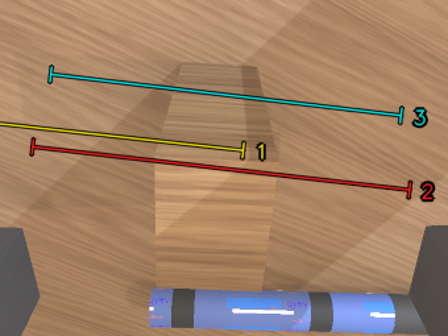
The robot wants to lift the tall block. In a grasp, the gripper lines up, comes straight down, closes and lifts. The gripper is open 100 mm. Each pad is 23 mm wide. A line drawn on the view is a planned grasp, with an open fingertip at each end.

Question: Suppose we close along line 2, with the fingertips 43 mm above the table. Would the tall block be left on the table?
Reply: No
